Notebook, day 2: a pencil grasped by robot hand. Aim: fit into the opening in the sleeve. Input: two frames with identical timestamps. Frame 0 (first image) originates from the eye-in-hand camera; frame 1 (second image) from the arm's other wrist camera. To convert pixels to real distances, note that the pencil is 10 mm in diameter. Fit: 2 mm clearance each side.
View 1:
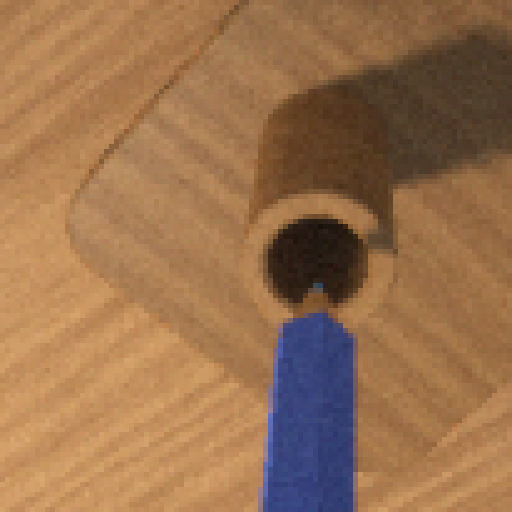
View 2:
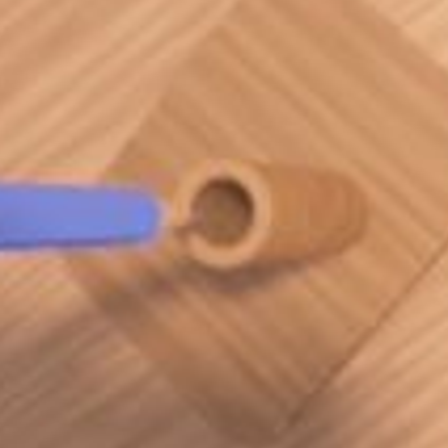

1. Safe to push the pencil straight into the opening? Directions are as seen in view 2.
Yes. It's lined up and straight, so slide it straight in.

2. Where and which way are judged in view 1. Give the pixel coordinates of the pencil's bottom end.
(317, 286)

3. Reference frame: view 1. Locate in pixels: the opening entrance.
(318, 265)

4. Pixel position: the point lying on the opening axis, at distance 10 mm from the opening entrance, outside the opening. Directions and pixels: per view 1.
(316, 292)

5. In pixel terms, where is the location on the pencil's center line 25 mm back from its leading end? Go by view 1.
(313, 364)

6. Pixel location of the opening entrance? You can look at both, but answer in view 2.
(219, 212)

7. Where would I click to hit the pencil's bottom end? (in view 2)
(195, 216)

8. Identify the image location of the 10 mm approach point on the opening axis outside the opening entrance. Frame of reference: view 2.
(195, 212)

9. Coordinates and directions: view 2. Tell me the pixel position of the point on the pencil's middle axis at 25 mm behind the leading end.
(123, 216)

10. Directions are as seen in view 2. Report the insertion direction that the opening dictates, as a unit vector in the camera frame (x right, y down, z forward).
[0.32, -0.01, 0.95]

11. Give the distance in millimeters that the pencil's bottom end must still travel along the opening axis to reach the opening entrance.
9.7 mm

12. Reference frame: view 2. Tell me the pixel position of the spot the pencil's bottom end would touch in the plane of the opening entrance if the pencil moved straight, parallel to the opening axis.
(219, 216)

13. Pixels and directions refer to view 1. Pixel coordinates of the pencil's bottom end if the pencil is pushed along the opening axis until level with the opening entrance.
(318, 260)
